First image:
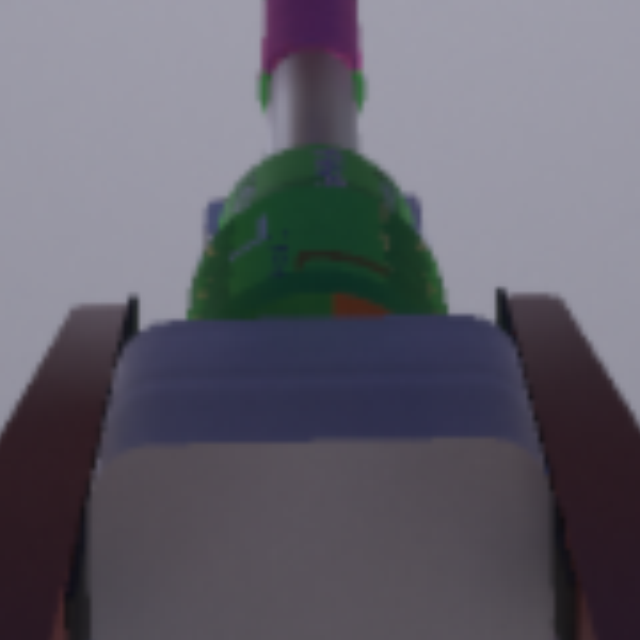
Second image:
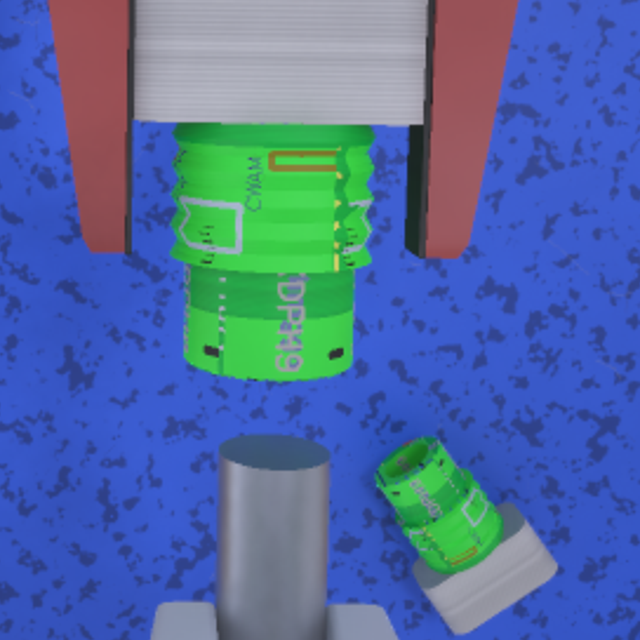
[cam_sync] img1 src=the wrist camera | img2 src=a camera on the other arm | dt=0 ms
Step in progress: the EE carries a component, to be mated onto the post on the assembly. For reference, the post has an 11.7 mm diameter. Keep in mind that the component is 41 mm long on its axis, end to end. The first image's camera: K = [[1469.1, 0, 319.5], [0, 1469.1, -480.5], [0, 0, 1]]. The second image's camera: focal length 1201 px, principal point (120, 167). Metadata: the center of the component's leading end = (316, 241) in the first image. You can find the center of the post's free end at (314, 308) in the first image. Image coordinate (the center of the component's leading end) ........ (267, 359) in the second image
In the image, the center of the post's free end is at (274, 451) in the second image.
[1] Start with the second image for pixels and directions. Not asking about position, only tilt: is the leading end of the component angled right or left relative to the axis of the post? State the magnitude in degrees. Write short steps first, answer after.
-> Leading end at (267, 359)
30 mm back along its center line: (273, 92)
If it were straight, that would be at (273, 92)
The difference has a component of 0.0 px left
At about 9.15 px/mm, that's 0.0 / 9.15 = 0.0 mm
Its rear end leans asin(0.0 / 30) = 0° that way
Answer: 0°
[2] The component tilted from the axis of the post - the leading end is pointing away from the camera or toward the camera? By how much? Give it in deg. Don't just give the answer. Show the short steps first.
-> If it were straight, the component would be seen about 76° from end-on
It's seen about 76° from end-on
Its rear end leans 76 - 76 = 0°
Answer: 0°
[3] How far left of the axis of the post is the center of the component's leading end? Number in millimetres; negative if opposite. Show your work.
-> Leading end at (267, 359), post at (274, 451)
Gap along the axis ≈ 7.0 mm
Pushed straight on, it lands at (265, 420)
Its miss has a component of 9.4 px left
Scale that way ≈ 9.28 px/mm
Offset = 9.4 / 9.28 = 1.0 mm
Answer: 1.0
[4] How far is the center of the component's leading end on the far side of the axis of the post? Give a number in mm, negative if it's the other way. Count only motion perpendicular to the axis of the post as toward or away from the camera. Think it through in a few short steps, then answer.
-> The second image: leading end at (267, 359), post at (274, 451)
The first image: leading end at (316, 241), post at (314, 308)
Let g be the gap along the axis, d the offset away from the second image's camera, and s the offset to the right in the second image
s ≈ -1.0 mm
In the second image it looks 10.0 mm out along the axis: 0.95 g + 0.32 d = 10.0
In the first image it looks -5.6 mm out along the axis: 0.5 g - 0.86 d + 0.1 s = -5.6
Solving: g = 7.0 mm, d = 10.5 mm
Answer: 10.5
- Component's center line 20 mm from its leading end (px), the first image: (318, 369)
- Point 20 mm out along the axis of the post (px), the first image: (316, 439)
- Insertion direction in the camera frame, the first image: [-0.01, -0.03, 1.00]
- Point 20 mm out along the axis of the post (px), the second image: (279, 261)
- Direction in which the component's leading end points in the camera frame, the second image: [-0.01, 1.00, 0.09]
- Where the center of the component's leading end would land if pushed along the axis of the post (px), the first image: (315, 204)
